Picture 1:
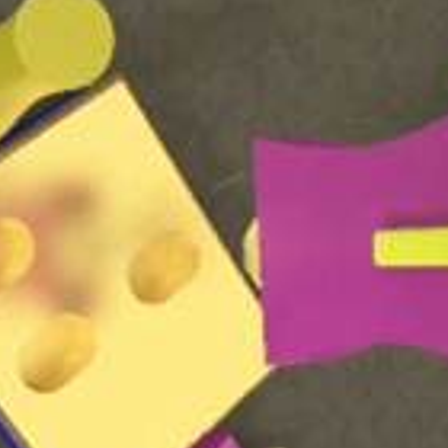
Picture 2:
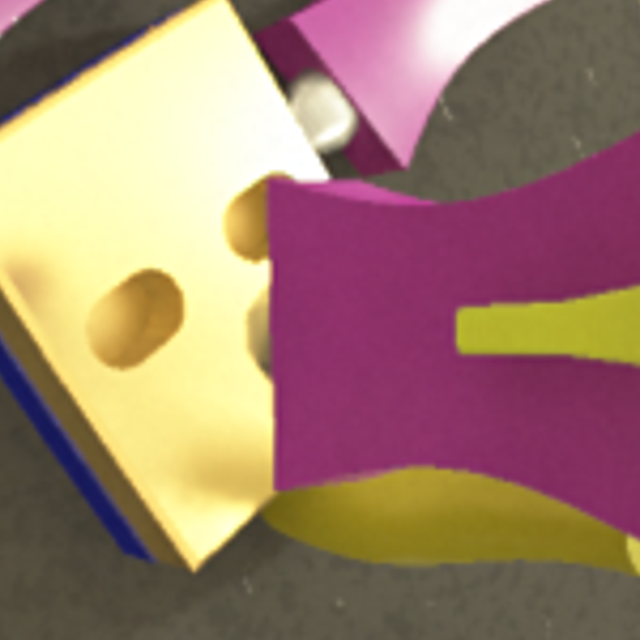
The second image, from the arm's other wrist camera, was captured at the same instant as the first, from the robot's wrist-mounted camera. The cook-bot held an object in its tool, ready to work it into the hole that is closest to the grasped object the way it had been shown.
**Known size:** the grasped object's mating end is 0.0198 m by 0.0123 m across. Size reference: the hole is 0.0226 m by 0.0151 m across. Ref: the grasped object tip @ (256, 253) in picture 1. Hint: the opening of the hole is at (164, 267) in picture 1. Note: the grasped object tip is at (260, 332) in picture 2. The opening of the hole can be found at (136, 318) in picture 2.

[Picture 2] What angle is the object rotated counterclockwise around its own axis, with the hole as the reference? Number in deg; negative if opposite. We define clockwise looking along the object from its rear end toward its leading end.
56

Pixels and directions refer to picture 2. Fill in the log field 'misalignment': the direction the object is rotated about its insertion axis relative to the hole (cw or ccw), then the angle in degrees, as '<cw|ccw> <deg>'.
ccw 56
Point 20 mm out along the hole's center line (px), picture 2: (186, 314)
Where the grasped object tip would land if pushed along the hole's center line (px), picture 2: (137, 338)
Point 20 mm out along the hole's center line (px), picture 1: (201, 268)
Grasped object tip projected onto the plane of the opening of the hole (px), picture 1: (163, 252)

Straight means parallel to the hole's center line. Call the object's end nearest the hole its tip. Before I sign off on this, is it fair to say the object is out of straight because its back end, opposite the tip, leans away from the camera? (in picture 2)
Yes

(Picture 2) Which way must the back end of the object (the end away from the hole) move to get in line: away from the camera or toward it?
Toward it
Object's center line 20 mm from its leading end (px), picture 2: (336, 333)

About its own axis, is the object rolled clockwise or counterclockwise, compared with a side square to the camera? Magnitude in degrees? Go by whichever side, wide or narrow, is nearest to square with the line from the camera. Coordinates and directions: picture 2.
3 degrees counterclockwise

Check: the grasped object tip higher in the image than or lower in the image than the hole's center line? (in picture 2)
Lower

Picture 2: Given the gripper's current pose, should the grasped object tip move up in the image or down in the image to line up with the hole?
Up

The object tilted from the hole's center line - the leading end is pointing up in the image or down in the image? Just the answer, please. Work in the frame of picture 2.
Up

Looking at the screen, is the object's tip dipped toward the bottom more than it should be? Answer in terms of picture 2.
No
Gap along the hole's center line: 44.6 mm
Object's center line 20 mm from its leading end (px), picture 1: (307, 249)
